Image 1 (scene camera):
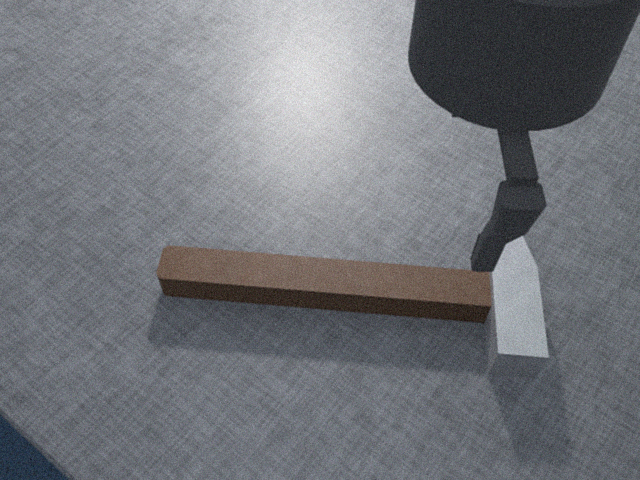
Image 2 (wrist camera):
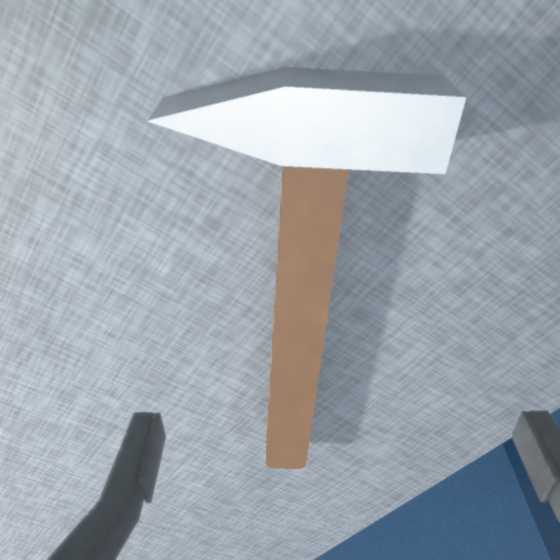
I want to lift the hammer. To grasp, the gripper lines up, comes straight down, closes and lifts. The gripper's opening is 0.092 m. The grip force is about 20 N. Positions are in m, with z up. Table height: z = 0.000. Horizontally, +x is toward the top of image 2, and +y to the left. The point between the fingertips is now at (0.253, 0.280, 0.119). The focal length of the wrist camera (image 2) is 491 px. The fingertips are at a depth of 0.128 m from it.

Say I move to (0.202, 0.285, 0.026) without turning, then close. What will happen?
The fingers miss it, and close on air.

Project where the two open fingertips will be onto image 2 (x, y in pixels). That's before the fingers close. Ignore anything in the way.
(206, 329) and (398, 328)

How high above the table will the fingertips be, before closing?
0.026 m

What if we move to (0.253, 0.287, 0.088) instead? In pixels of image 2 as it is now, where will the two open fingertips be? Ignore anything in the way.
(161, 341) and (455, 340)

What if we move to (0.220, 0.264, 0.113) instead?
(234, 476) and (529, 475)

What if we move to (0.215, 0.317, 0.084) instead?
(95, 410) and (347, 409)

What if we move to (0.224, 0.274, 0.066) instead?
(217, 357) and (456, 356)
